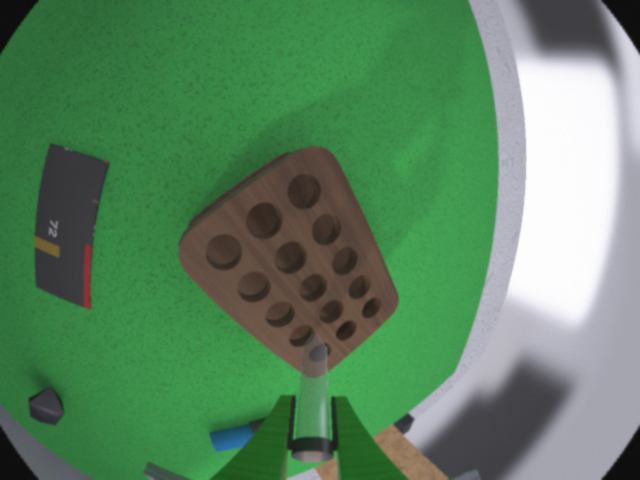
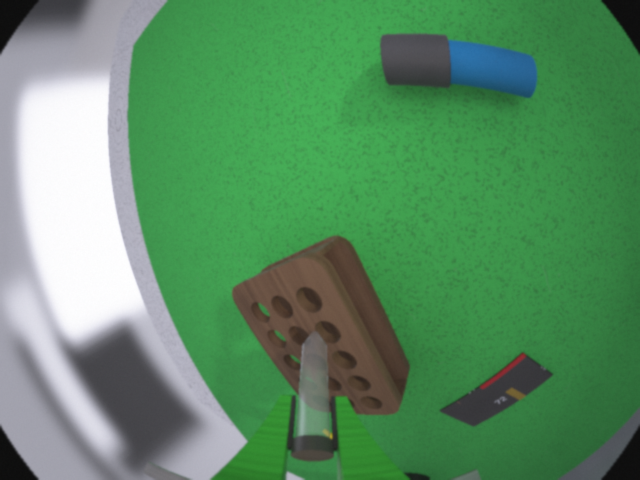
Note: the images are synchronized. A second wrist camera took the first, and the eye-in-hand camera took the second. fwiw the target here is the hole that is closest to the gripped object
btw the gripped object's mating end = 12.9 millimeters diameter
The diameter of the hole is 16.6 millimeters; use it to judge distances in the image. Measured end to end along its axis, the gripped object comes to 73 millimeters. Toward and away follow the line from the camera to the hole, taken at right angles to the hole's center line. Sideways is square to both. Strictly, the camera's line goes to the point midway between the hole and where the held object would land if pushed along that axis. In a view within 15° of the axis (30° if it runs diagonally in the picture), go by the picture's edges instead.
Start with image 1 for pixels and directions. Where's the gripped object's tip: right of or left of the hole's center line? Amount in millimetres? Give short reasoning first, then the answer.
Tip at [314, 335], hole at [302, 336]
Gap along the axis ≈ 3.0 mm
Pushed straight in, it lands at [312, 332]
Its miss has a component of 10.7 px right
Scale that way ≈ 1.68 px/mm
Offset = 10.7 / 1.68 = 6.4 mm
Answer: 6.4 mm right

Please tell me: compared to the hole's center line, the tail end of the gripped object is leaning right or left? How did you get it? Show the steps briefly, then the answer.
Tip at [314, 335]
50 mm back along its center line: [313, 409]
If it were straight, that would be at [365, 396]
The difference has a component of 47.9 px left
At about 2.29 px/mm, that's 47.9 / 2.29 = 20.9 mm
Its tail end leans asin(20.9 / 50) = 25° that way, so its tip points right
Answer: Left
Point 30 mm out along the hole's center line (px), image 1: [327, 370]
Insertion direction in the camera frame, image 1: [-0.46, -0.26, 0.85]
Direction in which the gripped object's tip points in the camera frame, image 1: [0.00, -0.31, 0.95]
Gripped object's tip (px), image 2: [314, 333]
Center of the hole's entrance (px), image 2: [327, 332]
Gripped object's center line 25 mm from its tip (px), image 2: [314, 365]
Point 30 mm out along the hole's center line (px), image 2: [301, 367]
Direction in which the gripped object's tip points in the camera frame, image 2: [0.00, -0.31, 0.95]
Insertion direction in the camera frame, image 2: [0.45, -0.29, 0.84]
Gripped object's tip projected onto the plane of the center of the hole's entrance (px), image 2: [317, 330]

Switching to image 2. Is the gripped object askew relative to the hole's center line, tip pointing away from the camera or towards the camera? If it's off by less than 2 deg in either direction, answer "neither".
Away

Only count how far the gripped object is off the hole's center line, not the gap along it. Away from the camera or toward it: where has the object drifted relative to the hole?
Away from it

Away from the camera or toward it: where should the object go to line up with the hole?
Toward it
